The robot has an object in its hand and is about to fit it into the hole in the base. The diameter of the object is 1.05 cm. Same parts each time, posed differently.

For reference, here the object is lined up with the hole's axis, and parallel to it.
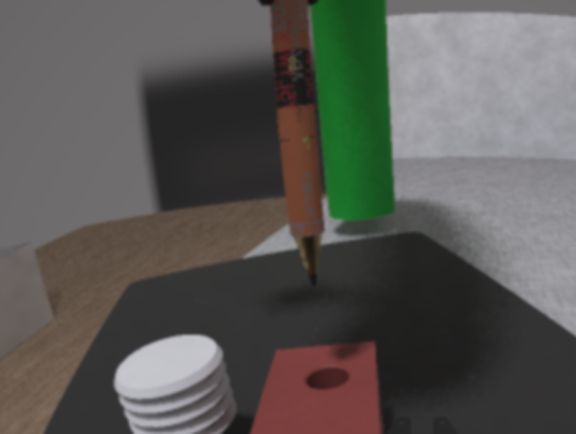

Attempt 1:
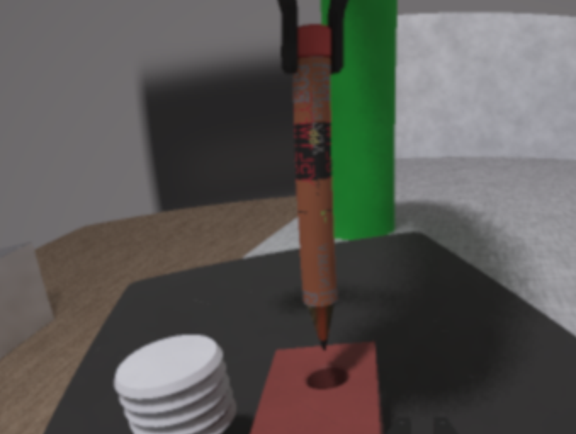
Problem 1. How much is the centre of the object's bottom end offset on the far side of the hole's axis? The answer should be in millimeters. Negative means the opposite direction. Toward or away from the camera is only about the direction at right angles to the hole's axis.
-2
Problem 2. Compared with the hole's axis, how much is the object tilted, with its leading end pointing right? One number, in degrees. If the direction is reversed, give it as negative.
-3.3
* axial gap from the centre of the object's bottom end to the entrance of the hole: 11 mm

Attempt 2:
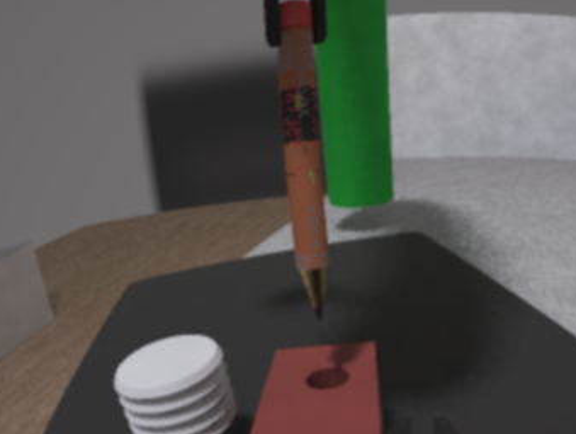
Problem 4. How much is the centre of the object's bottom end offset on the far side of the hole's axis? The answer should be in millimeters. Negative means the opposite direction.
-2
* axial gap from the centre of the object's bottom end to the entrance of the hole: 22 mm

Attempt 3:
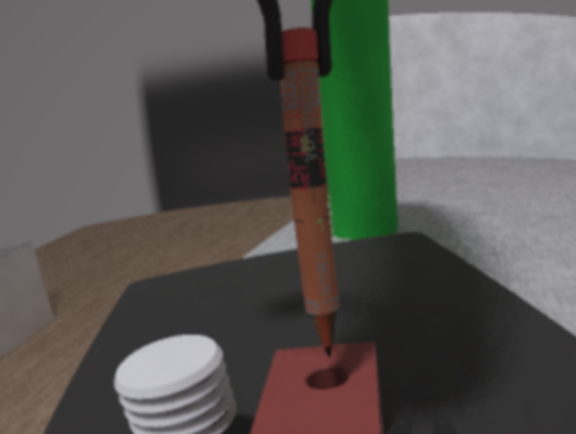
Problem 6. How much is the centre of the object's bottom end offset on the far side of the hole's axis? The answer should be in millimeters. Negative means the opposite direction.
-4
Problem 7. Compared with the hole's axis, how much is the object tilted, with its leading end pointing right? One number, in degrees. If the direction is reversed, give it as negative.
0.0
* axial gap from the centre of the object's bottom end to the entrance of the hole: 10 mm
